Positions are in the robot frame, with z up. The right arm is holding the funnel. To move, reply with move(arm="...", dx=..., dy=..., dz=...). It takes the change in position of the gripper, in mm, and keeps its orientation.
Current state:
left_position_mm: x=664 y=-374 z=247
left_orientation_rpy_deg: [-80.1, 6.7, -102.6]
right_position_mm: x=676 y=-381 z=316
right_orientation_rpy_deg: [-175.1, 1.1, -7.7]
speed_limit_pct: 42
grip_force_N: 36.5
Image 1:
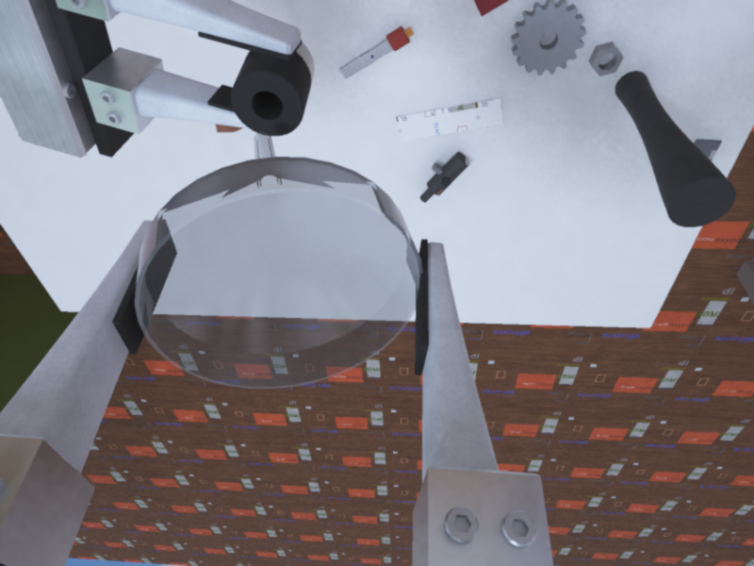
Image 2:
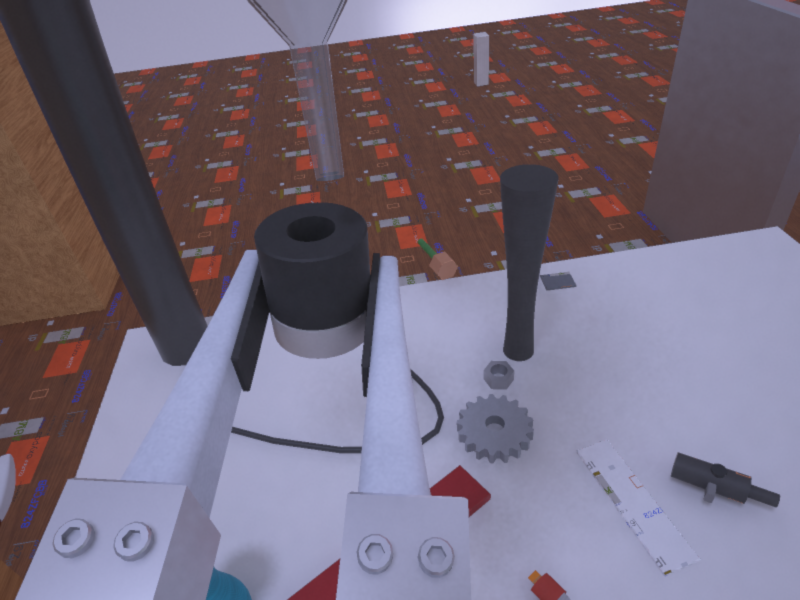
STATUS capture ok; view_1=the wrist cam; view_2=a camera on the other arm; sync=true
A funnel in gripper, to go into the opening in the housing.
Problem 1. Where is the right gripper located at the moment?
x=676 y=-381 z=316
